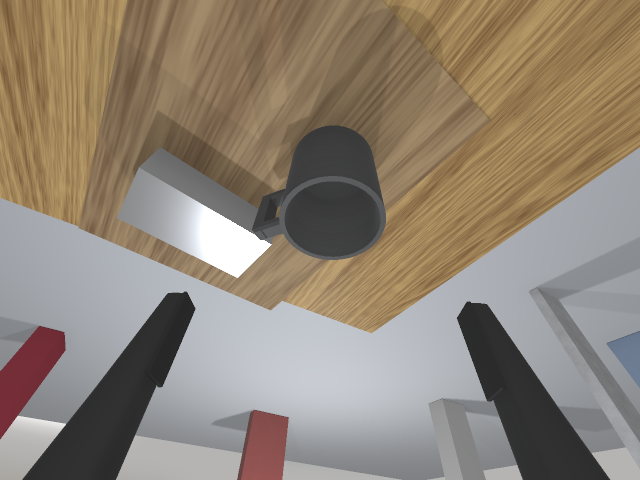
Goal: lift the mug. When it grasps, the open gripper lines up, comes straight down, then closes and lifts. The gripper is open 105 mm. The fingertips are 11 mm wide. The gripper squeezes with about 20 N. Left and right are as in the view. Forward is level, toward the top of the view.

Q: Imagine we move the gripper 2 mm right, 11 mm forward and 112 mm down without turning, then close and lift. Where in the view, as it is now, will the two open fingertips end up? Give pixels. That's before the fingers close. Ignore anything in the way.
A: (253, 149) and (413, 153)

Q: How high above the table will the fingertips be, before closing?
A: 48 mm

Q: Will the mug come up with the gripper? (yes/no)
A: no

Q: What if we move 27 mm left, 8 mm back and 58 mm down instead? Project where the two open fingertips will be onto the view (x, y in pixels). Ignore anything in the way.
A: (187, 222) and (372, 227)

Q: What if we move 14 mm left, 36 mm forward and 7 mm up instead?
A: (98, 246) and (463, 257)
